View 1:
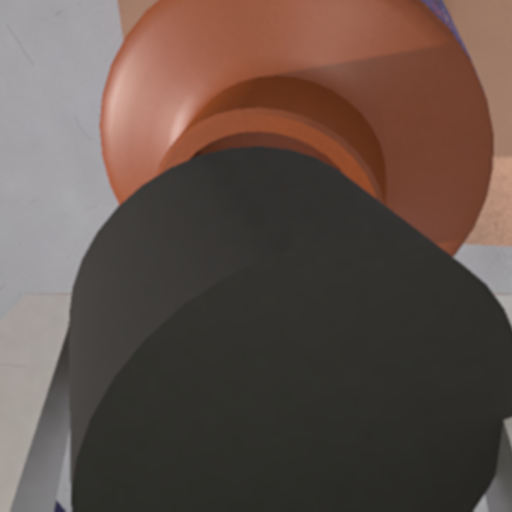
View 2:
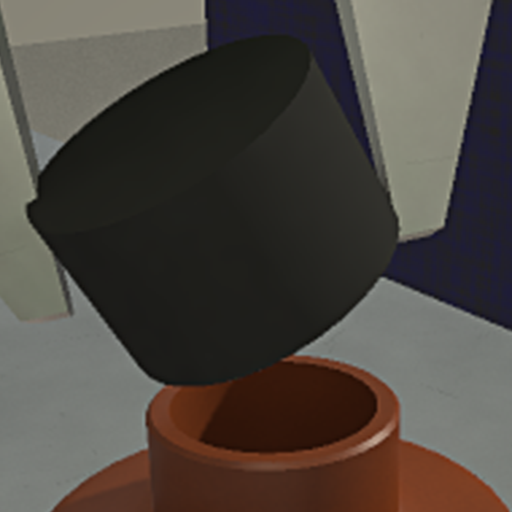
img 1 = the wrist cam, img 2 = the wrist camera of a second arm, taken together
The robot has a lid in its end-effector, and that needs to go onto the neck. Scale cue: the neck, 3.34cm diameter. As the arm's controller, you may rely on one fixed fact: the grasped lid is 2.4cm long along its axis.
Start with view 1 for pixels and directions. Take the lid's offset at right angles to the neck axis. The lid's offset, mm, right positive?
1 mm
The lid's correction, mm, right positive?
-1 mm
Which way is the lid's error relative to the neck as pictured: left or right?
Right
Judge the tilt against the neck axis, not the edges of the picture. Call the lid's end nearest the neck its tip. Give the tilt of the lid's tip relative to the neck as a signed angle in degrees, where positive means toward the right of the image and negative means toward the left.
-24.8°
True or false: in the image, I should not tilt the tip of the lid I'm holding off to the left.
True
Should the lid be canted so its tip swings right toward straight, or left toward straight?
Right
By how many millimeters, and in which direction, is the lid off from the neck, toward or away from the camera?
1 mm away from the camera
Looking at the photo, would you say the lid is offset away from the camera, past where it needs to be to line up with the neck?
Yes
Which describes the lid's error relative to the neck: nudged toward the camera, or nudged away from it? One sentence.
It's nudged away from the camera.
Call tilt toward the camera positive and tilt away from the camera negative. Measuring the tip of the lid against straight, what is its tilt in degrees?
-15.4°
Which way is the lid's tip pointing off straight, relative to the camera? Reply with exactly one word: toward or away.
away
